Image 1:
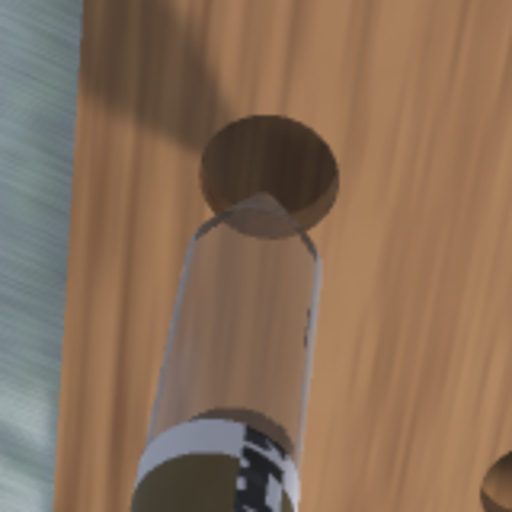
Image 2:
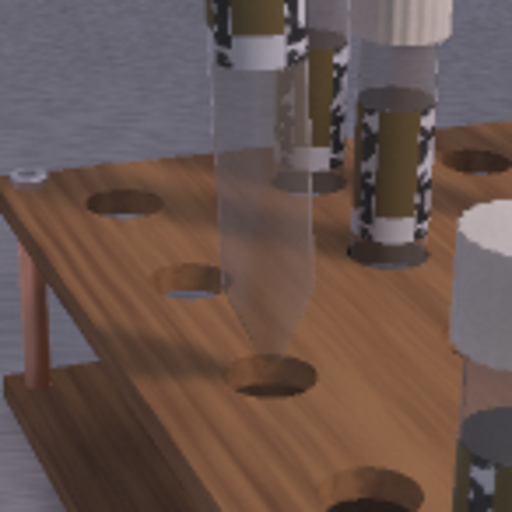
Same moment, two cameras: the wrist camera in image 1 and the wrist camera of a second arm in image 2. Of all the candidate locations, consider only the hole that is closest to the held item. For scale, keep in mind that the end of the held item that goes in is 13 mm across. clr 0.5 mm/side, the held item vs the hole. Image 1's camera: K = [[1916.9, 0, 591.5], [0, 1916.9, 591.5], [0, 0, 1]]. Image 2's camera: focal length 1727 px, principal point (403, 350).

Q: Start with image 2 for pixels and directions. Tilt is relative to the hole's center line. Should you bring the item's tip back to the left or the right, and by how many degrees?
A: The left, 3°
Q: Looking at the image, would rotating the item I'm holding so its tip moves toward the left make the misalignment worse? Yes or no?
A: No
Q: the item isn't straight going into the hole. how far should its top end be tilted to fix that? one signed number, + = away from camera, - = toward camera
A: +2°
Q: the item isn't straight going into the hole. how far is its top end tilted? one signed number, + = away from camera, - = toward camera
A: -2°
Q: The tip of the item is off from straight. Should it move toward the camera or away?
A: toward
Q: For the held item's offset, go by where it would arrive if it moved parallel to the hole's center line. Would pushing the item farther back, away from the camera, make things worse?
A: No
